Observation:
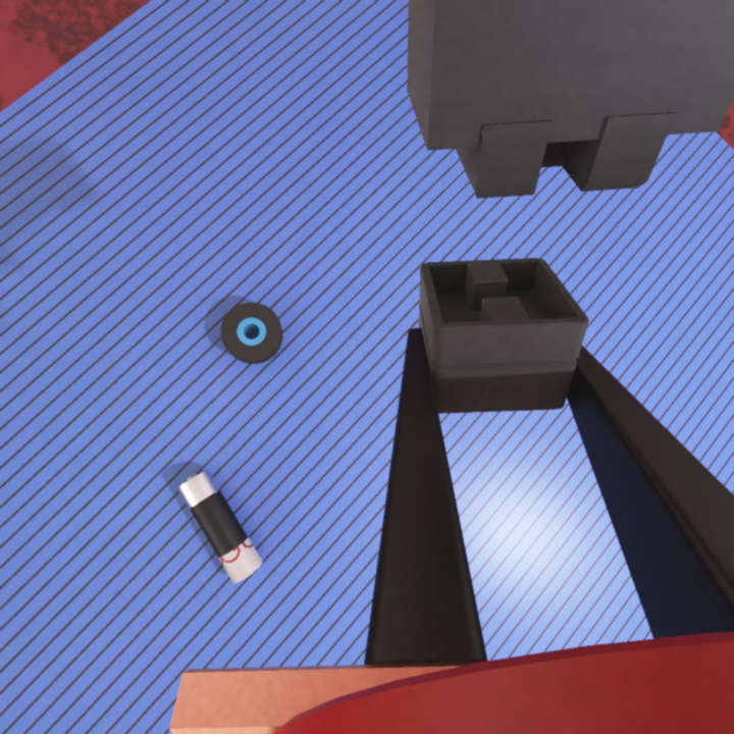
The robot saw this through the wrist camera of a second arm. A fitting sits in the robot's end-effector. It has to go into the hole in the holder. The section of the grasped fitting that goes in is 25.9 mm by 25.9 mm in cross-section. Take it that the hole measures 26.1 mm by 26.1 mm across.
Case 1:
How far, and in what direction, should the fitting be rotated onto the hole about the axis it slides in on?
2 degrees clockwise
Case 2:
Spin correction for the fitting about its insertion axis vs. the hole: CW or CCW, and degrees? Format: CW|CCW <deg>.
CW 2
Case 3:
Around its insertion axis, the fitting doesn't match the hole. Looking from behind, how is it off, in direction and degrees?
Counter-clockwise by 2°
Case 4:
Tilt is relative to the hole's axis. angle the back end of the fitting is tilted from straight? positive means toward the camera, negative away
+10°
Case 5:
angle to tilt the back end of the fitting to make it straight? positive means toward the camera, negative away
-10°
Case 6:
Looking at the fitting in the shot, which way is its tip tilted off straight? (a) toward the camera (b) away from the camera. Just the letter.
b
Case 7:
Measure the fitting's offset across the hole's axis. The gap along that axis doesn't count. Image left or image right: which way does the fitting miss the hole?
Image right
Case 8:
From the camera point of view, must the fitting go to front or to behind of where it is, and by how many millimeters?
To behind, 5.1 mm
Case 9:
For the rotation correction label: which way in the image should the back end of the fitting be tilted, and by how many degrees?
Left, 3°
